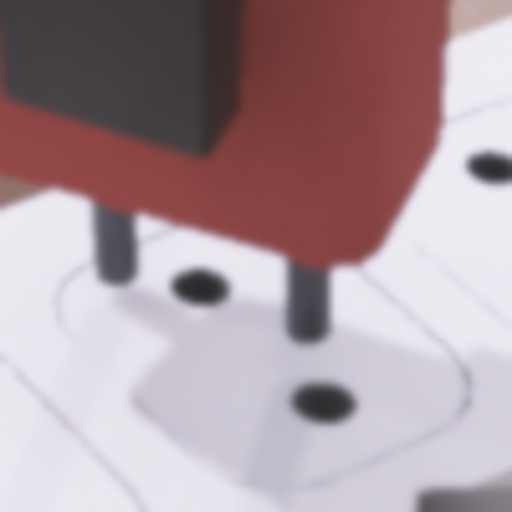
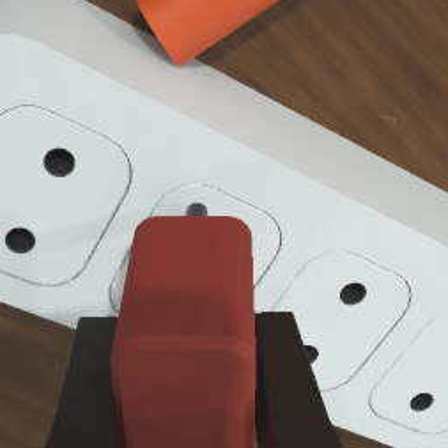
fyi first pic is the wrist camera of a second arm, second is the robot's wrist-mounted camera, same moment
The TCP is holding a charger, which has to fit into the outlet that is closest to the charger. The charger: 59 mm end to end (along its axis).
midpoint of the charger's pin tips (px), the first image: [211, 302]
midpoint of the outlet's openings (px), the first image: [260, 343]
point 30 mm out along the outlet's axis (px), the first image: [292, 67]
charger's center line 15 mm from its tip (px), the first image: [208, 183]
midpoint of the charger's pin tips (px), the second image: [197, 253]
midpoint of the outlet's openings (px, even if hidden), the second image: [194, 268]
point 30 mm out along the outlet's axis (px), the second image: [214, 354]
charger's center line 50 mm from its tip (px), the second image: [187, 405]
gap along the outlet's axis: 2.4 mm
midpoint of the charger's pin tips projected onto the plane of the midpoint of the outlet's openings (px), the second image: [196, 247]
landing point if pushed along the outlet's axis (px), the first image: [210, 323]
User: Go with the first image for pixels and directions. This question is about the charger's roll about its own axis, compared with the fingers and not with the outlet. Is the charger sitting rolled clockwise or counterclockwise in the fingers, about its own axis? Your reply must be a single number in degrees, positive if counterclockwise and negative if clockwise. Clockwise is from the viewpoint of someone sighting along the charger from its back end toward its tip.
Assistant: 0
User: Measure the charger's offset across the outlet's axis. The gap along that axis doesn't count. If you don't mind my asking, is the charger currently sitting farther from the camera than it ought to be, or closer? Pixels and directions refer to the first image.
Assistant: farther
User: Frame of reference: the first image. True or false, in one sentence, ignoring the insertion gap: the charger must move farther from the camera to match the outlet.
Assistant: False, it must not move farther from the camera.
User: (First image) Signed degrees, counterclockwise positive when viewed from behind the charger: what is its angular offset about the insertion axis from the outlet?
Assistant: +31
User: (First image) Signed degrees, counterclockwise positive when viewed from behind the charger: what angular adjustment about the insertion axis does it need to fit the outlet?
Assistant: -31
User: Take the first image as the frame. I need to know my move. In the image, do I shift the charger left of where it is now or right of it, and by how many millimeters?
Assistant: Right of it, 4.8 mm
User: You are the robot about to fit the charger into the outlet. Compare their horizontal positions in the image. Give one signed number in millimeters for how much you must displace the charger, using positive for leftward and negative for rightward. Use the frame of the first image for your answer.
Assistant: -4.8 mm
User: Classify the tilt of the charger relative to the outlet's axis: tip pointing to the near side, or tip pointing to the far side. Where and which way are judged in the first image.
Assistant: far side
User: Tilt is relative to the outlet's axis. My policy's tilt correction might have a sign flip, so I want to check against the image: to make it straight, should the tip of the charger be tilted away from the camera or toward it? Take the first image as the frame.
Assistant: The tip should be tilted toward the camera.
